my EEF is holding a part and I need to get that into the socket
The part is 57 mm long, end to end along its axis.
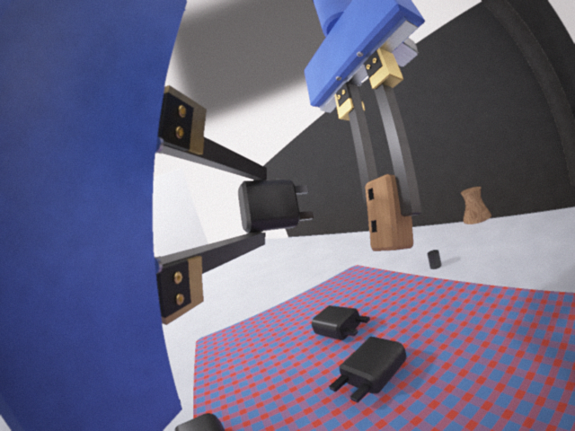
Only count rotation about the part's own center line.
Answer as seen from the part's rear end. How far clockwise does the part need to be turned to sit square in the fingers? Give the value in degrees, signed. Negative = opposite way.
15
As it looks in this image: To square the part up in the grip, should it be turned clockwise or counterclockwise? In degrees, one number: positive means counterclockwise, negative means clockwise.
-15
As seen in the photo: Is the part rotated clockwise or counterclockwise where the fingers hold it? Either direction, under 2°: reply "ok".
Counterclockwise
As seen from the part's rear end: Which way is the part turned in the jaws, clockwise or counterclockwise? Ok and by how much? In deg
Counterclockwise, 15°
